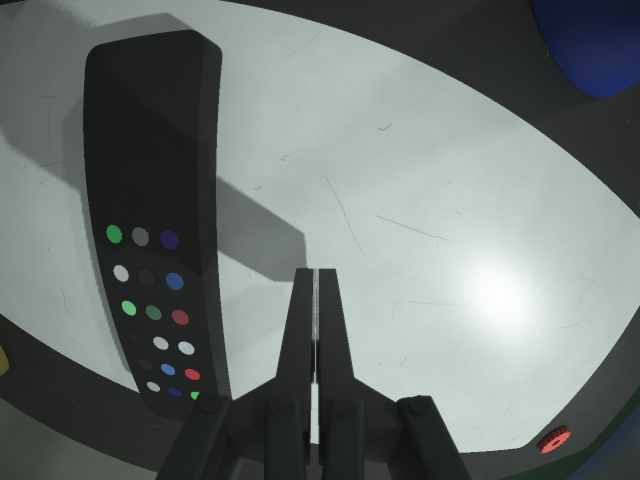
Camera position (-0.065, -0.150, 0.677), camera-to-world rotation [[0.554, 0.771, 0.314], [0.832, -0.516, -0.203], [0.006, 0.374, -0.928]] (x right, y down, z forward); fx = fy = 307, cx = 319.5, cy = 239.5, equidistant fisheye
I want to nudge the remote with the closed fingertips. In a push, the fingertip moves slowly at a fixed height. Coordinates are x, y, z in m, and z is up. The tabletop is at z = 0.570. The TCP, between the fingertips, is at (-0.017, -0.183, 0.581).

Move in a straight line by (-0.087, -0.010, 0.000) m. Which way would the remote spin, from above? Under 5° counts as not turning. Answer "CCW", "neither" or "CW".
CCW
